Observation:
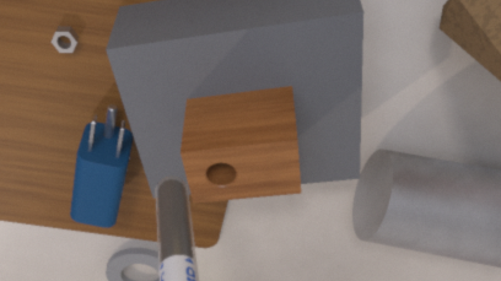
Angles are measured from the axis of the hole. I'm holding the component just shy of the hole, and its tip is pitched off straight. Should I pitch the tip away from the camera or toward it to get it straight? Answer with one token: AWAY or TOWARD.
TOWARD

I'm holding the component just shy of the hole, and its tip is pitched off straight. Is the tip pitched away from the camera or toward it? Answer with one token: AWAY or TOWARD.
AWAY

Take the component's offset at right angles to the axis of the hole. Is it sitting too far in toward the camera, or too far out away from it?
Too far in toward the camera

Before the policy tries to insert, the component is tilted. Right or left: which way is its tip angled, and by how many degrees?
Left, 8 degrees

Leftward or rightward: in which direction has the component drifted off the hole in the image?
Leftward
